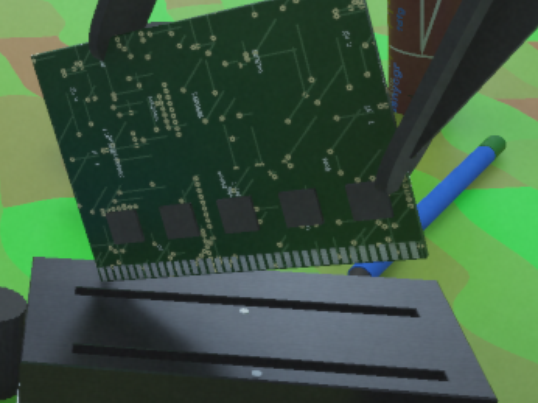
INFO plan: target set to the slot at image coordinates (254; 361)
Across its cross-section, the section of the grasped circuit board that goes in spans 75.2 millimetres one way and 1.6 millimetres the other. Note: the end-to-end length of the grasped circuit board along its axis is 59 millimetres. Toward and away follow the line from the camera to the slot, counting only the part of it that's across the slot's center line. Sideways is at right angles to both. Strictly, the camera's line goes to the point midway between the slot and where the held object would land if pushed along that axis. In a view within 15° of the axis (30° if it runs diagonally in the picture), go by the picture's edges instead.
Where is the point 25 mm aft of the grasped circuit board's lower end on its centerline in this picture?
[220, 167]
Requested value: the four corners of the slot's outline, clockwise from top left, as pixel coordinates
[73, 343], [444, 370], [448, 381], [72, 352]
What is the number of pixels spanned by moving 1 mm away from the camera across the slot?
2.5
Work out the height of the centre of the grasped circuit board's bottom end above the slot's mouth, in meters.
0.0137
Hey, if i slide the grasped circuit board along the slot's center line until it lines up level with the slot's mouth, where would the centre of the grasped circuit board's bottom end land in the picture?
[242, 322]
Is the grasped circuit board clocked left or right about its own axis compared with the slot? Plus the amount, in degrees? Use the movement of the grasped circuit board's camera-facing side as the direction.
25.7° left
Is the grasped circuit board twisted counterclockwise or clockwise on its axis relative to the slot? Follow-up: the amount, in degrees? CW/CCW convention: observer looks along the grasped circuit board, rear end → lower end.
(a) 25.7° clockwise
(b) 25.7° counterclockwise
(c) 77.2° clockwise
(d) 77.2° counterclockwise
a
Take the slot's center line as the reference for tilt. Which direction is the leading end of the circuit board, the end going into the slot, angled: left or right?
right
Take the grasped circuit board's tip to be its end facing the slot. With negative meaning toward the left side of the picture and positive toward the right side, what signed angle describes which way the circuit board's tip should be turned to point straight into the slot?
-20.6°
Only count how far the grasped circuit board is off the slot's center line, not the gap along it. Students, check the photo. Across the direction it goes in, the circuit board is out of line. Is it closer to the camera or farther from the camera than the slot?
Farther
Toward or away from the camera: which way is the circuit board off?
Away from the camera
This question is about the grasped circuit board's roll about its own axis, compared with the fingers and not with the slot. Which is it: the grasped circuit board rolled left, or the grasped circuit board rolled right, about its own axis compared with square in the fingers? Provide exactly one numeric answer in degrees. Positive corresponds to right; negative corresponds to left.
7.3
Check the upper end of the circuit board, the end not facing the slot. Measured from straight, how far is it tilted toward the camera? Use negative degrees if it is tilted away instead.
-5.7°
